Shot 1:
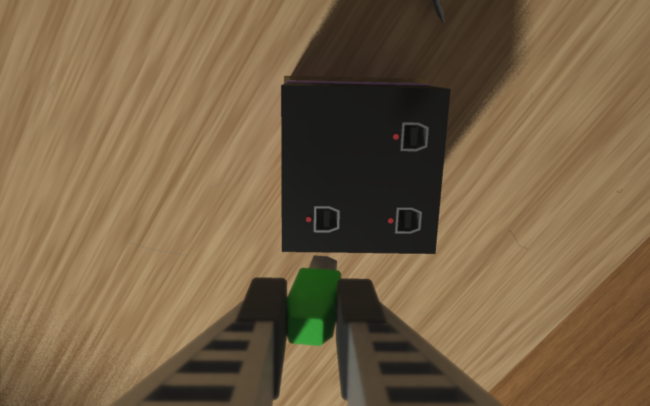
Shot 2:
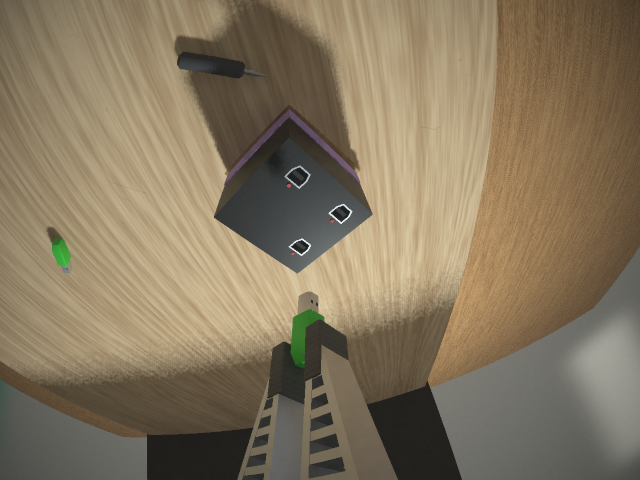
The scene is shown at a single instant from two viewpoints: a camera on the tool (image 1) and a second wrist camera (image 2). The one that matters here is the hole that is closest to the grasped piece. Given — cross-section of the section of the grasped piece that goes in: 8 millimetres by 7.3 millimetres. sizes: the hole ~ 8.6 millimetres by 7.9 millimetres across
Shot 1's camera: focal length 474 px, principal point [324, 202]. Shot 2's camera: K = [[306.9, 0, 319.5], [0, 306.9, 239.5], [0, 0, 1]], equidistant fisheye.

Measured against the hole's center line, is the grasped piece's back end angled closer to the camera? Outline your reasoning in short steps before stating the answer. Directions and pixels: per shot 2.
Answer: If it were straight, the grasped piece would be seen about 49° from end-on
It's seen about 55° from end-on
Its back end leans 55 - 49 = 6° farther from the camera, so its tip points closer to the camera
Answer: No

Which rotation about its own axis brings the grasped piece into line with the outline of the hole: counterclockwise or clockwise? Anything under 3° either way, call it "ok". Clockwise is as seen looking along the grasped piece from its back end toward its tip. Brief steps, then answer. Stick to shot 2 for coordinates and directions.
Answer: Across its tip, its midline runs from [303, 292] to [315, 299]
Matched to the hole, that would run from [303, 292] to [315, 299]
So it's rolled about 0°
Answer: ok

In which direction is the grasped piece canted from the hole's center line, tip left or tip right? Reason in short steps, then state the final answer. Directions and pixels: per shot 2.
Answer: Tip at [309, 296]
10 mm back along its center line: [308, 313]
If it were straight, that would be at [310, 311]
The difference has a component of 2.1 px left
At about 2.11 px/mm, that's 2.1 / 2.11 = 1.0 mm
Its back end leans asin(1.0 / 10) = 6° that way, so its tip points right
Answer: Right

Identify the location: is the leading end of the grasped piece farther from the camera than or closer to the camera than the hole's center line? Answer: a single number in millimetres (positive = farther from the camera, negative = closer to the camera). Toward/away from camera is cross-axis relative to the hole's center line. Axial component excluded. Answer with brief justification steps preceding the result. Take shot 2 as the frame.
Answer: Shot 2: tip at [309, 296], hole at [300, 246]
Shot 1: tip at [325, 267], hole at [326, 219]
Let g be the gap along the axis, d the offset away from shot 2's camera, and s the offset to the right in shot 2
s ≈ 2.5 mm
In shot 2 it looks 24.7 mm out along the axis: 0.64 g + 0.77 d - 0.01 s = 24.7
In shot 1 it looks -1.5 mm across the axis (right is positive): -0.74 d + 0.67 s = -1.5
Solving: g = 33.5 mm, d = 4.3 mm
Answer: 4.3
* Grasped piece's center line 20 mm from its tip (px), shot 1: [315, 298]
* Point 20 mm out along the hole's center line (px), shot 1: [328, 237]
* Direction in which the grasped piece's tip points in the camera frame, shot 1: [0.13, -0.28, 0.95]
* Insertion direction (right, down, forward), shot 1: [-0.02, -0.27, 0.96]
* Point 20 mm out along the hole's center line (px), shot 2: [302, 271]
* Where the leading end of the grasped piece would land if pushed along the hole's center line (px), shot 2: [305, 252]
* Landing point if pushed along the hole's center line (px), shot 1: [323, 231]

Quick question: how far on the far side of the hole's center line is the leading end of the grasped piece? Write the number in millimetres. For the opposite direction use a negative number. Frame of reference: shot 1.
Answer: 4.8

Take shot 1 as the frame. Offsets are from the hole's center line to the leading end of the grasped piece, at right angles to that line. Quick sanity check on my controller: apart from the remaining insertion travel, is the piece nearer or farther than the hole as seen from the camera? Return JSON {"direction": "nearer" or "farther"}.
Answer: {"direction": "farther"}
